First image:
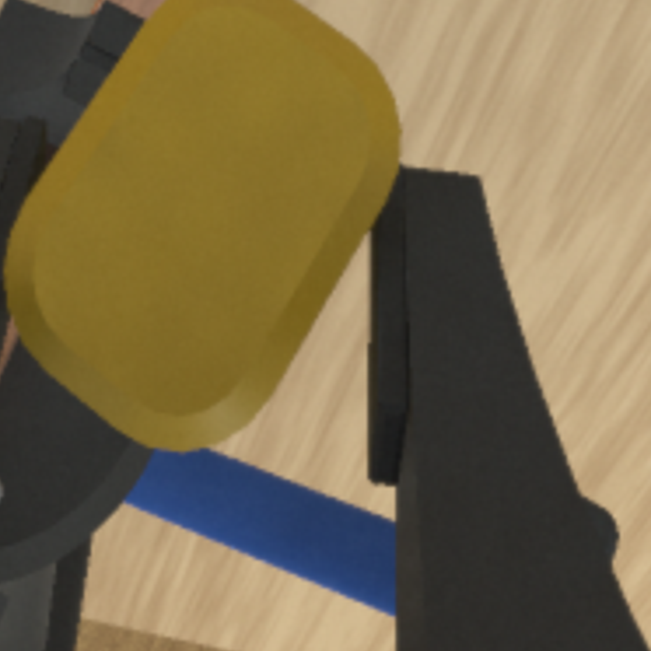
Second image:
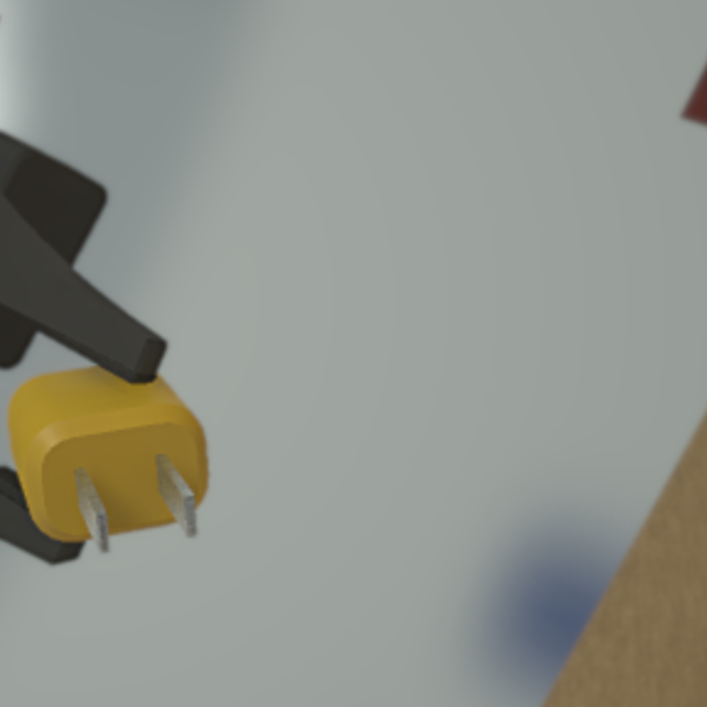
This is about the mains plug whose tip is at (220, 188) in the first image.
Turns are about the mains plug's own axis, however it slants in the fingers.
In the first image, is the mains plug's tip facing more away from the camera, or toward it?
Away

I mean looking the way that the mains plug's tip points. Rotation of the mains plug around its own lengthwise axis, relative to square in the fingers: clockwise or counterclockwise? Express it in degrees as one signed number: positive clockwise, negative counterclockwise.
28
